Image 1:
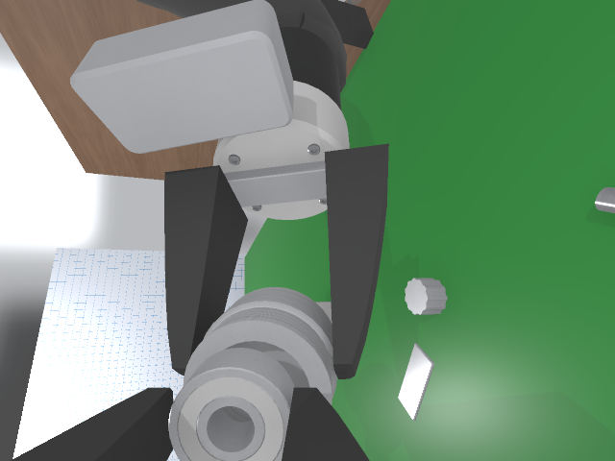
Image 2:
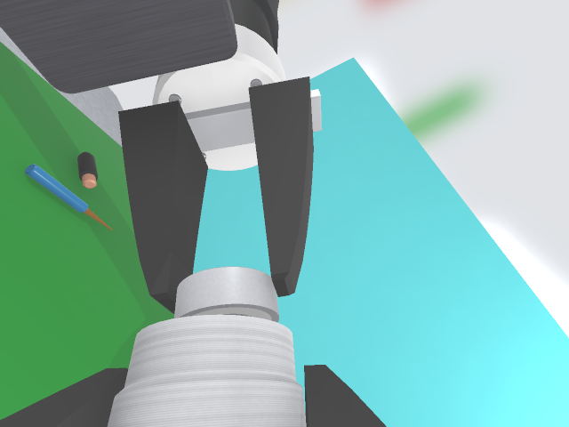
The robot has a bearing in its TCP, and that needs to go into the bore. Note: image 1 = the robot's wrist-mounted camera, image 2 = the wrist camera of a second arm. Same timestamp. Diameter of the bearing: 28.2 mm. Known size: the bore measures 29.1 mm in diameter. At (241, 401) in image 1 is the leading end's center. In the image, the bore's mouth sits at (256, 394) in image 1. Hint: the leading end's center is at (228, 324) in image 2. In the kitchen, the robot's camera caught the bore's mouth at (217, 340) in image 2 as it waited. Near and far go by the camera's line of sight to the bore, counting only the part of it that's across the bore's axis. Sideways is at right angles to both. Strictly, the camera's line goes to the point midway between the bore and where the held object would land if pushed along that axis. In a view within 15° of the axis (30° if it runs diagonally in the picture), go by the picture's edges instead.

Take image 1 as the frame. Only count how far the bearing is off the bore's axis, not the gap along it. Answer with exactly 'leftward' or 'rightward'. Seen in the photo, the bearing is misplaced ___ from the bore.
leftward
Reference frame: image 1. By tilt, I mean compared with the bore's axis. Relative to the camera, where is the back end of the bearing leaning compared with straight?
Toward the camera
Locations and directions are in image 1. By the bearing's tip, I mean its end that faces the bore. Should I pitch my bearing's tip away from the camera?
No.
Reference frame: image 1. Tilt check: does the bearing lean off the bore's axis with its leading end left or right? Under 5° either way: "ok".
ok
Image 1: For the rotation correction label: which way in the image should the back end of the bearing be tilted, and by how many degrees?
Left, 3°
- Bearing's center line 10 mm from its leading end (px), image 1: (230, 428)
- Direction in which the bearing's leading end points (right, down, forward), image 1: [0.03, -0.07, 1.00]
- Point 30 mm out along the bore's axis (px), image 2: (224, 244)
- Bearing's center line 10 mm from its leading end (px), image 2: (227, 289)
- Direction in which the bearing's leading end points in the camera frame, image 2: [0.12, 0.78, -0.61]
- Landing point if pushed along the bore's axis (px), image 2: (227, 339)
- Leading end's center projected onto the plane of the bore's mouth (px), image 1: (245, 392)
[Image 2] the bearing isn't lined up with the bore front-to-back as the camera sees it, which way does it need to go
back, away from the camera
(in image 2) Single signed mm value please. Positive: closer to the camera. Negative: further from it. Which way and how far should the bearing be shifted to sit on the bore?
-1
